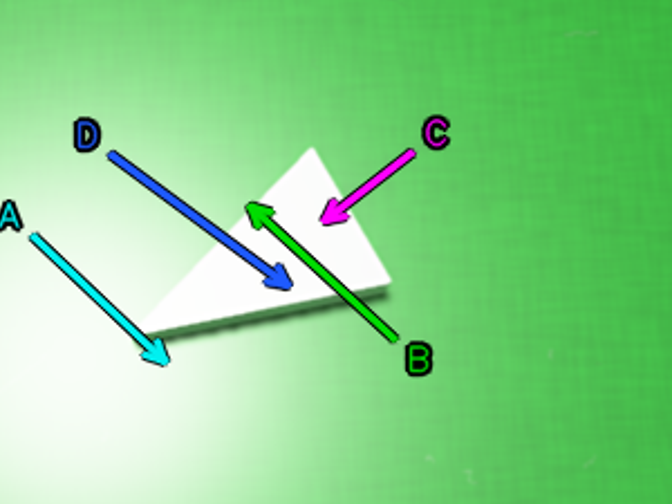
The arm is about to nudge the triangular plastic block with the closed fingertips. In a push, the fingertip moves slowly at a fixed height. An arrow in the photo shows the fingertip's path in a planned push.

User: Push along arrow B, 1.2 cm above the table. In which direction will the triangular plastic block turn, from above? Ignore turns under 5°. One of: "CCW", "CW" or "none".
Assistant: CCW
